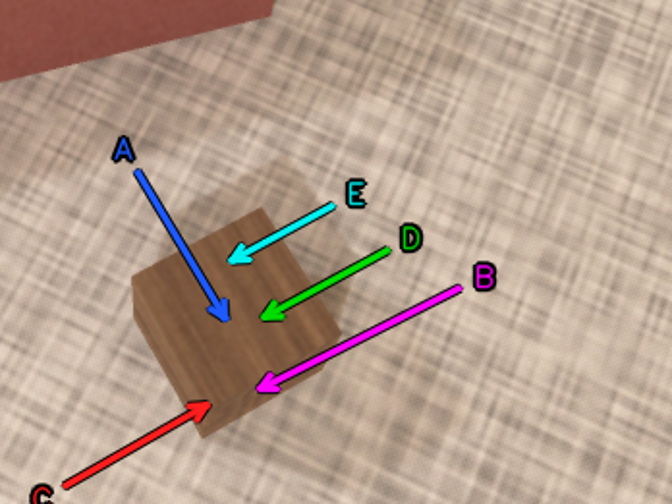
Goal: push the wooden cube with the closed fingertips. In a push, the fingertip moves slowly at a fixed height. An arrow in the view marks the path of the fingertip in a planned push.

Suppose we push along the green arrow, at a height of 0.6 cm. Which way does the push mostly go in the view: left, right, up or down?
left

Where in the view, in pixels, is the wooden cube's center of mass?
(231, 325)

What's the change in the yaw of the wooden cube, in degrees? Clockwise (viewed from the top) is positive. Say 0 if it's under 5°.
0
